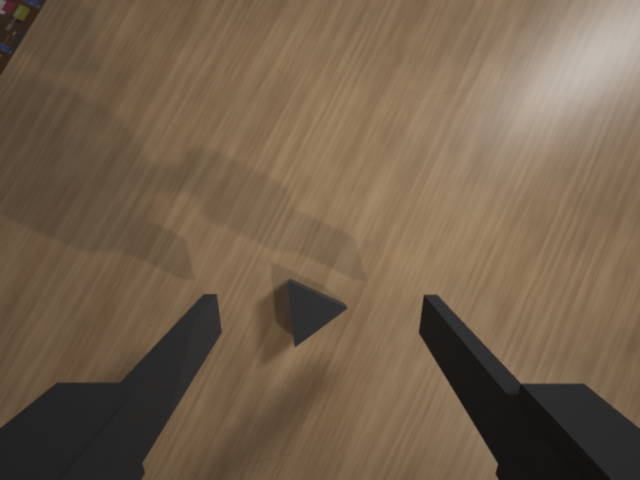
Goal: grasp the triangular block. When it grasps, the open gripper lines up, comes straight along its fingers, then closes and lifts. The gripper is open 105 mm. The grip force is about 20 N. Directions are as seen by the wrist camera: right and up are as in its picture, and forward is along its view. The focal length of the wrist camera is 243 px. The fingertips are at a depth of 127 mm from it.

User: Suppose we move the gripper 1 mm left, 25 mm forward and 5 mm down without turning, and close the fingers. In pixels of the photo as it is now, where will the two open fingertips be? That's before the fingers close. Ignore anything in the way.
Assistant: [234, 308] and [401, 309]

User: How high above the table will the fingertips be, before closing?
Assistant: 9 mm

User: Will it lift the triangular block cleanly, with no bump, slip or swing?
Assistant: Yes
